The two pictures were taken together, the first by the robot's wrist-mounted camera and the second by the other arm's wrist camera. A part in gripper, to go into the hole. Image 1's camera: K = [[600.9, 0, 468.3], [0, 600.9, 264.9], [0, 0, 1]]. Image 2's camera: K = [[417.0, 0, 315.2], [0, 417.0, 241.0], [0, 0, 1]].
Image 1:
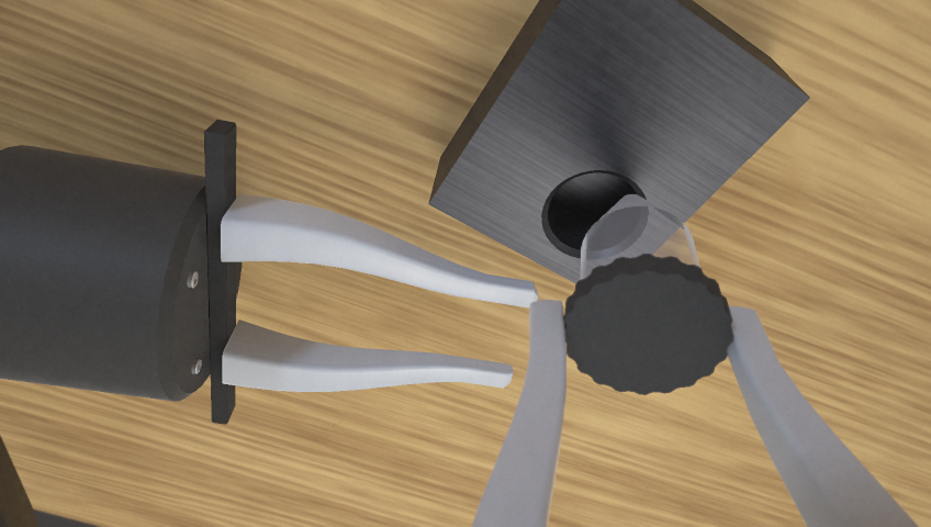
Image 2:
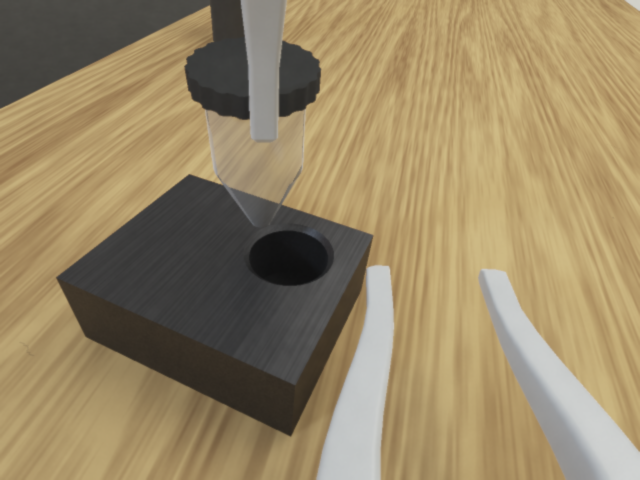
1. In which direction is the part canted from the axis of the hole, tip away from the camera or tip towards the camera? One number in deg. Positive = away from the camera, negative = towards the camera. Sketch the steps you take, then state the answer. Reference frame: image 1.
If it were straight, the part would be seen about 33° from end-on
It's seen about 30° from end-on
Its tail end leans 33 - 30 = 3° towards the camera, so its tip points away from the camera
Final answer: 3

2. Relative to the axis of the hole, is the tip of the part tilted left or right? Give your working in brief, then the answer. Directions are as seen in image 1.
Tip at (631, 204)
50 mm back along its center line: (643, 314)
If it were straight, that would be at (661, 319)
The difference has a component of 16.8 px left
At about 4.58 px/mm, that's 16.8 / 4.58 = 3.7 mm
Its tail end leans asin(3.7 / 50) = 4° that way, so its tip points right
Final answer: Right

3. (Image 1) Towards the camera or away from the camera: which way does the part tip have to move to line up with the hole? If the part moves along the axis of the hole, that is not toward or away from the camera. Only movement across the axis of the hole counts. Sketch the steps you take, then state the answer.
Image 1: tip at (631, 204), hole at (594, 217)
Image 2: tip at (261, 220), hole at (289, 252)
Let g be the gap along the axis, d the offset away from image 1's camera, and s the offset to the right in image 1
s ≈ 11.4 mm
In image 1 it looks -1.8 mm out along the axis: 0.55 g + 0.84 d - 0.05 s = -1.8
In image 2 it looks -10.6 mm across the axis (right is positive): 0.92 d - 0.4 s = -10.6
Solving: g = 7.8 mm, d = -6.6 mm
Final answer: Away
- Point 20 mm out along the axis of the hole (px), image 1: (600, 254)
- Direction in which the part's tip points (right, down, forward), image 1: [0.16, -0.58, 0.80]
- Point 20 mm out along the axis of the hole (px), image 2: (290, 208)
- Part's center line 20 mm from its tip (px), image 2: (259, 177)
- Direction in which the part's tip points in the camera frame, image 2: [-0.06, 0.68, 0.73]
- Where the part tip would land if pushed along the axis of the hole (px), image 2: (261, 236)
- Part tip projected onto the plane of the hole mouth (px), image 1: (627, 191)
